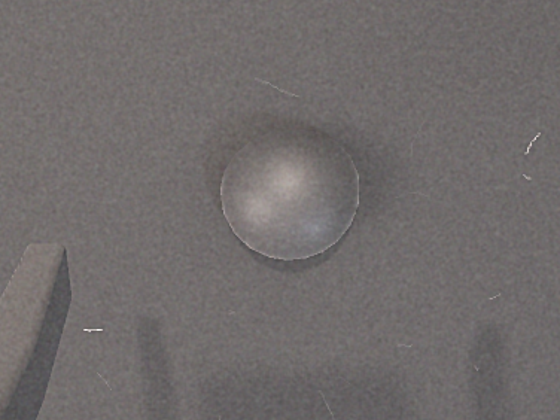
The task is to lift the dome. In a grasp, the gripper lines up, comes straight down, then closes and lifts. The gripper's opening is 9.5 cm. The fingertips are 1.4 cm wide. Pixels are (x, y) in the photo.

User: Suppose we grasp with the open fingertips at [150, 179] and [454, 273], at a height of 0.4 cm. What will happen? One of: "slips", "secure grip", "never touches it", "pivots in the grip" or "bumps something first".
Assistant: secure grip
